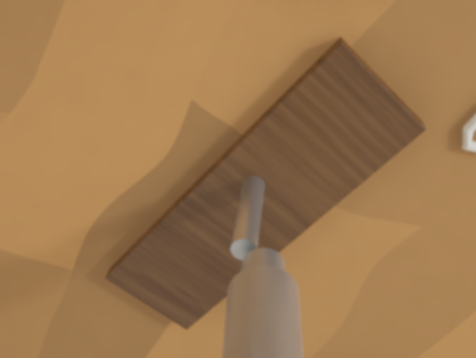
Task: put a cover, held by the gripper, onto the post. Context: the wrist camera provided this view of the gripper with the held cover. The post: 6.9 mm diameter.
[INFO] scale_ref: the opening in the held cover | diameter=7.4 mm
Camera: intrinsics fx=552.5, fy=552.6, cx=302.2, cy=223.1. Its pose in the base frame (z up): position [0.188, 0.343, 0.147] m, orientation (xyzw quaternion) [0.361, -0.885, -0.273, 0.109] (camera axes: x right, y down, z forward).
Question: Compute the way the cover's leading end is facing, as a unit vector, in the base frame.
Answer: [0.05, 0.04, -1.00]

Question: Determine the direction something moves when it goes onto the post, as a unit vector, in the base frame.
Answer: [0.00, 0.00, -1.00]

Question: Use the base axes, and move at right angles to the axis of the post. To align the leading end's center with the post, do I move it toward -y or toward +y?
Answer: +y

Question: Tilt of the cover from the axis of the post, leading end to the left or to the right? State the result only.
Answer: Left

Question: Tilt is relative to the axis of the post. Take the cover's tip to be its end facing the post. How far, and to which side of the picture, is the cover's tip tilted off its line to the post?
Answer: 3.4° to the left

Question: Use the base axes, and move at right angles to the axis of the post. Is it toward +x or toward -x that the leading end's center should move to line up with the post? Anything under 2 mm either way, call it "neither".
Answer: +x

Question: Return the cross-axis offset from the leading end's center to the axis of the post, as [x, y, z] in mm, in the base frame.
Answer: [5.7, 1.6, 0.0]

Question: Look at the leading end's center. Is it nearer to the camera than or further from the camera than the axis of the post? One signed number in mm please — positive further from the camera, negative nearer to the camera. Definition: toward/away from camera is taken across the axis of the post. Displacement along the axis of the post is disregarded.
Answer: 2
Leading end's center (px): (263, 264)
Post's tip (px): (243, 249)
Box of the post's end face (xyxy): [230, 239, 256, 260]
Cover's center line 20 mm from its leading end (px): (263, 318)
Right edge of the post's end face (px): (256, 251)
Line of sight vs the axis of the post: 37.3°
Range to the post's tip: 14.5 cm
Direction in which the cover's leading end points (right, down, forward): [-0.05, -0.57, 0.82]
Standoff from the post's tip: 3 mm
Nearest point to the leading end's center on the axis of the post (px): (242, 255)
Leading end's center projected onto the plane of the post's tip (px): (264, 258)
